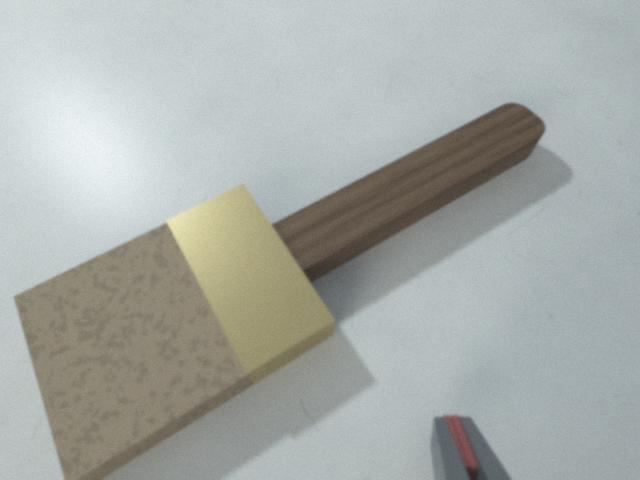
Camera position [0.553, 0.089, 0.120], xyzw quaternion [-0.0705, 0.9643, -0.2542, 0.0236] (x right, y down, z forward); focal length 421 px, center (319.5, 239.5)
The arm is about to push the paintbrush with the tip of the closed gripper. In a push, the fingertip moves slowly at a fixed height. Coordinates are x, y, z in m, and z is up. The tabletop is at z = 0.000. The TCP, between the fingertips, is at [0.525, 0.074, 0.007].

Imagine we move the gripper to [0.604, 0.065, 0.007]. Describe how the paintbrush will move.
It slides, and turns clockwise by about 15° (seen from above).

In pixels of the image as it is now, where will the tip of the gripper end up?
[152, 345]

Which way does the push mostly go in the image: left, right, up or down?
left
